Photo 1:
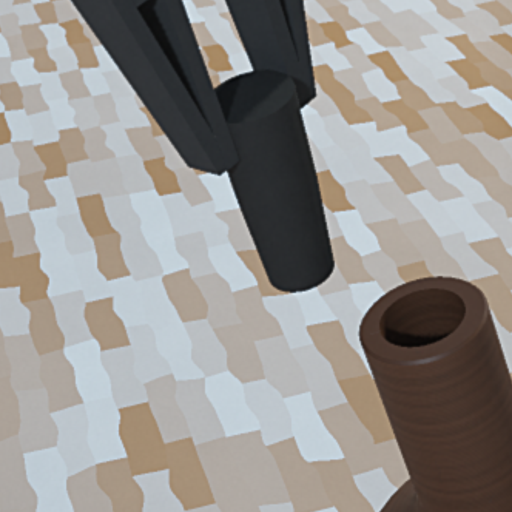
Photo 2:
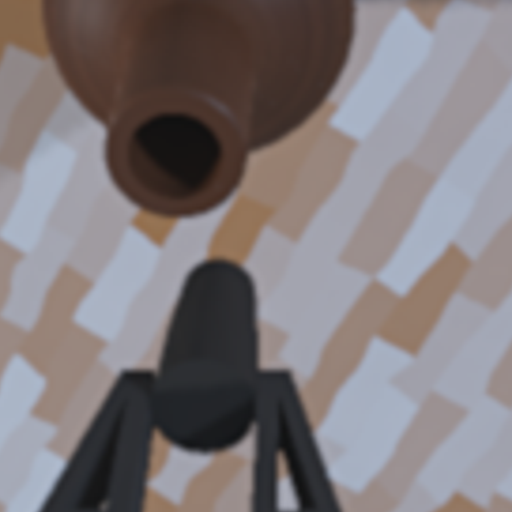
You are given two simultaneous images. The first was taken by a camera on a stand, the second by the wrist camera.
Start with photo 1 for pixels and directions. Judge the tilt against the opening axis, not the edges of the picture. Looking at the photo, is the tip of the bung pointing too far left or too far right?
It's pointing too far left.
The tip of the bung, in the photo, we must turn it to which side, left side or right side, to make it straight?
right
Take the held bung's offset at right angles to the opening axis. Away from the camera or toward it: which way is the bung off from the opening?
away
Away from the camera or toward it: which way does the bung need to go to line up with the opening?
toward
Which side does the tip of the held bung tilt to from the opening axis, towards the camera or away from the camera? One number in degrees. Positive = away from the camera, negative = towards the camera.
4
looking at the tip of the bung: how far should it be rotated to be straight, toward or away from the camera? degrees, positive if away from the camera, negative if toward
-4°
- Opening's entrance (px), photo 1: (422, 317)
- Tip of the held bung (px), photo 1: (301, 269)
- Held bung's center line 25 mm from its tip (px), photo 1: (258, 125)
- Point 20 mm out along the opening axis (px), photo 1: (382, 200)
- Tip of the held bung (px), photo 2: (219, 292)
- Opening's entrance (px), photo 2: (175, 156)
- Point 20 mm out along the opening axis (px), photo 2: (162, 232)
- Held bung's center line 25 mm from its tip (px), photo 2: (206, 386)
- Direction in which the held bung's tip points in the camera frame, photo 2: [0.02, -0.45, 0.89]
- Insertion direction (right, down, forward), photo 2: [0.01, -0.53, 0.85]
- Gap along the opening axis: 0.8 cm
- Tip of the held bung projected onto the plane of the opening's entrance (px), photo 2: (222, 261)
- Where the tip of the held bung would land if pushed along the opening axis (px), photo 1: (317, 313)
